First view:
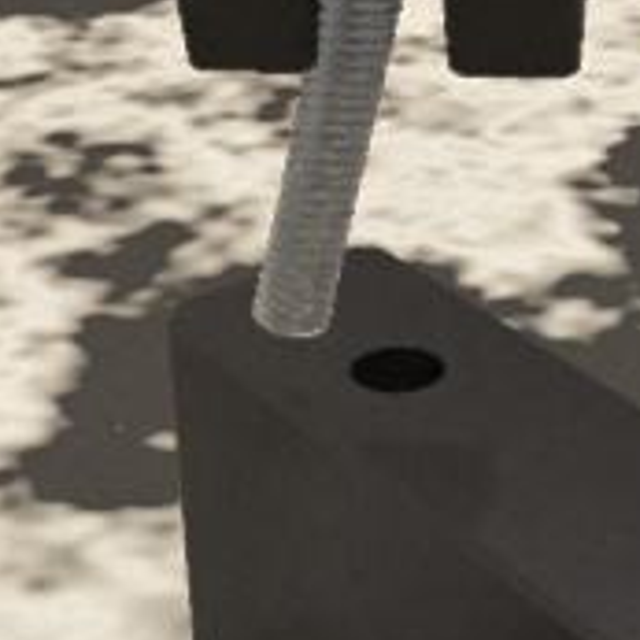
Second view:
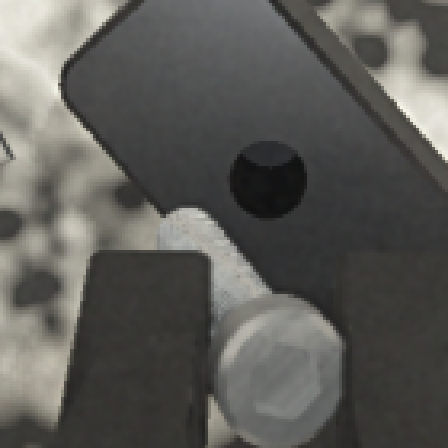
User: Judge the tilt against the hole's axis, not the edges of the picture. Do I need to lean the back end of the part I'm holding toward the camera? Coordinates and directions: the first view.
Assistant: No.
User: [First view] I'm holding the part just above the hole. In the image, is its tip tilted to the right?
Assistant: No
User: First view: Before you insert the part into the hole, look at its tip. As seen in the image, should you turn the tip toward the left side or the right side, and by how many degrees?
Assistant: The right side, 14 degrees
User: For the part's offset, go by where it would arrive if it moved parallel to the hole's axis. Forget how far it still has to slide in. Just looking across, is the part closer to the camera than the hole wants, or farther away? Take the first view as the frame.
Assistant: closer
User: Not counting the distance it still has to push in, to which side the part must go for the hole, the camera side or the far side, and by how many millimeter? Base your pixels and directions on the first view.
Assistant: To the far side, 3 mm.
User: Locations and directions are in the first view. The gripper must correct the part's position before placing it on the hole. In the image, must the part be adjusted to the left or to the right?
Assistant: To the right
